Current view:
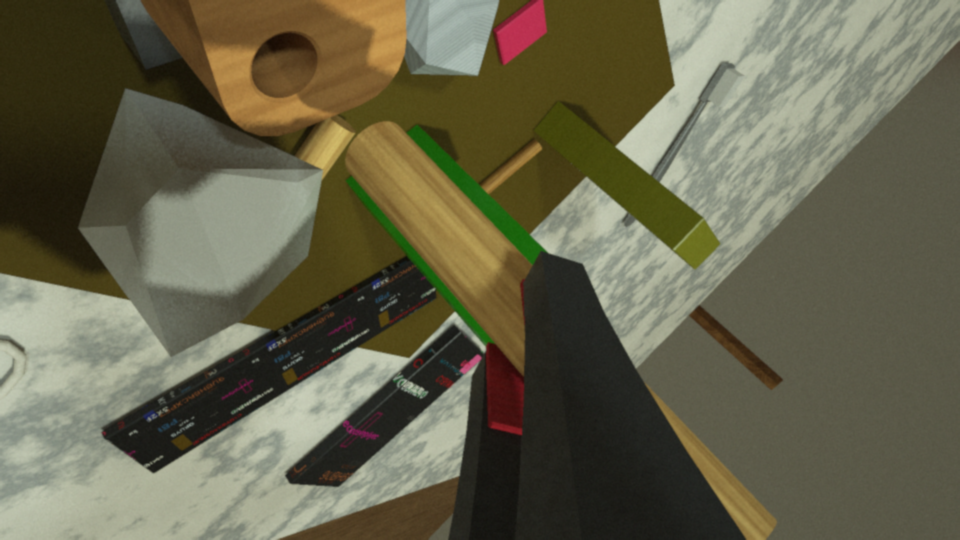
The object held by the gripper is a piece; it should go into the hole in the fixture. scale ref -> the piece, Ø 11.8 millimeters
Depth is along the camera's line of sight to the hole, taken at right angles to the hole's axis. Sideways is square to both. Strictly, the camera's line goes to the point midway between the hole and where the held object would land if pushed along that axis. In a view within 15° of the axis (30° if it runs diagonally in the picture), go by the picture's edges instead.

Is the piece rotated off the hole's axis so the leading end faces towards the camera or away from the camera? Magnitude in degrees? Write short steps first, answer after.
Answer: Leading end at (375, 150)
30 mm back along its center line: (481, 268)
If it were straight, that would be at (481, 264)
The difference has a component of 3.1 px away from the camera
At about 2.85 px/mm, that's 3.1 / 2.85 = 1.1 mm
Its tail end leans asin(1.1 / 30) = 2° that way, so its leading end points towards the camera
Final answer: towards, 2°

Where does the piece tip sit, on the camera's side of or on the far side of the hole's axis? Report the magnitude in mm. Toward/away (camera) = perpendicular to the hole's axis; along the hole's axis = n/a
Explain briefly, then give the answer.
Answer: Leading end at (375, 150), hole at (287, 68)
Gap along the axis ≈ 23.3 mm
Pushed straight in, it lands at (309, 79)
Its miss has a component of 23.2 px away from the camera
Scale that way ≈ 4.45 px/mm
Offset = 23.2 / 4.45 = 5.2 mm
Final answer: far side, 5.2 mm

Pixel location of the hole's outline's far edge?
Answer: (306, 89)

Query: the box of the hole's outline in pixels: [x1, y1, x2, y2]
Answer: [253, 34, 319, 100]

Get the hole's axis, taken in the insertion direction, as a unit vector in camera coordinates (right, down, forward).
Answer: [-0.61, -0.66, 0.44]

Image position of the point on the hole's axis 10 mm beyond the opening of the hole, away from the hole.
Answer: (314, 97)

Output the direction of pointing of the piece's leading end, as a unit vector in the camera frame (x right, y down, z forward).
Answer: [-0.61, -0.68, 0.40]
